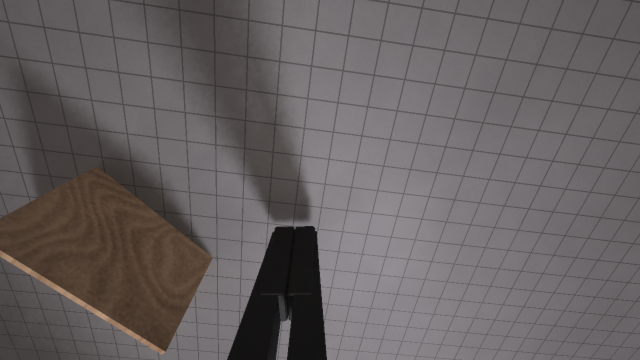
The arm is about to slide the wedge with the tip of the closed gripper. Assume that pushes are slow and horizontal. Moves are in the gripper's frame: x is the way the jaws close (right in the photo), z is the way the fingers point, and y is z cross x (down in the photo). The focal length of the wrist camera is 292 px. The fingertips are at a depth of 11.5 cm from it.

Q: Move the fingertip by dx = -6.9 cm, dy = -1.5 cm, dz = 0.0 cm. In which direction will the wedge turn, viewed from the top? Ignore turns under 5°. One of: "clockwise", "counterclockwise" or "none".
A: counterclockwise

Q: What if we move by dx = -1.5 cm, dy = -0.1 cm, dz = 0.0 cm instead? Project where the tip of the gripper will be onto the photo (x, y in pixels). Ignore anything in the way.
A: (258, 236)

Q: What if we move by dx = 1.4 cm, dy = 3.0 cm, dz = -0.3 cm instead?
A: (331, 299)

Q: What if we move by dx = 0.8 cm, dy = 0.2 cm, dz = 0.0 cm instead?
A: (314, 241)
